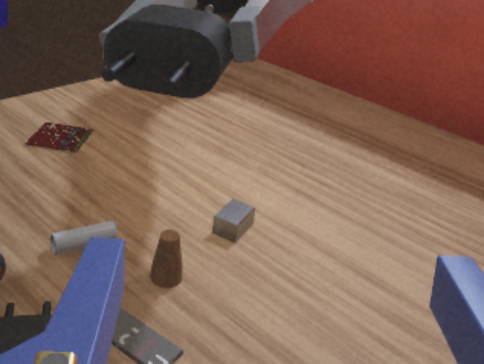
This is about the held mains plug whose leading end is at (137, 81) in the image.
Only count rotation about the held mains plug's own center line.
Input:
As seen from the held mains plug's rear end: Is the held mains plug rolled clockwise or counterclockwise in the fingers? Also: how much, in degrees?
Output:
counterclockwise, 14°
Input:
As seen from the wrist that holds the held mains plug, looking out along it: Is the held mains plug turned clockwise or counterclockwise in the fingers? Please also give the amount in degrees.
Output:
counterclockwise, 14°
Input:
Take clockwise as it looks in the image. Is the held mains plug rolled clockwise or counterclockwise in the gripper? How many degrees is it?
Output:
clockwise, 14°
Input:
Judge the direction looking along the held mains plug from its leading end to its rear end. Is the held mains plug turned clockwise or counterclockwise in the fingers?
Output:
clockwise
